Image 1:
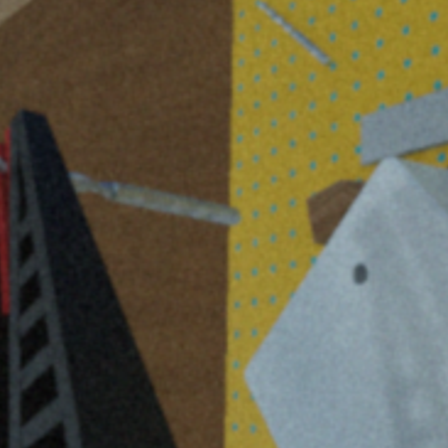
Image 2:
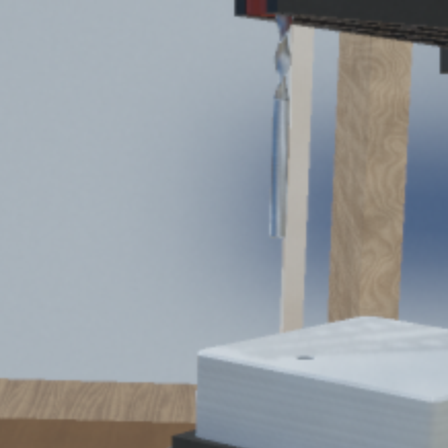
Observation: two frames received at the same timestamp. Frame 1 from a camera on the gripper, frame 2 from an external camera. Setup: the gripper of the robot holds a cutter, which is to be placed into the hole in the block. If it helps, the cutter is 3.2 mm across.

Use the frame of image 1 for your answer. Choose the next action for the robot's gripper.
Swing the cutter's rear end 6.8° away from the viewer, pivoting on its leading end. Move the cutter 6.0 mm toward the bottom of the picture and 4.7 mm toward the viewer. Then guide it straight in.
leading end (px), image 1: (235, 217)
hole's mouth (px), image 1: (359, 274)
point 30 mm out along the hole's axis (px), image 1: (215, 248)
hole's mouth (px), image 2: (305, 357)
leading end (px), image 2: (277, 237)
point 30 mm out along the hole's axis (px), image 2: (311, 206)
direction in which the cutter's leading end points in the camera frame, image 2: [-0.03, 0.99, 0.16]
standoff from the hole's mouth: 24.3 mm
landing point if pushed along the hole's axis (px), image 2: (273, 361)
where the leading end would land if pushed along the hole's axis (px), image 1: (347, 238)
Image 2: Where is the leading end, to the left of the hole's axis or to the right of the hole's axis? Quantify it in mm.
6.3 mm left
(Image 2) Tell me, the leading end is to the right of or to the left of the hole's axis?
left
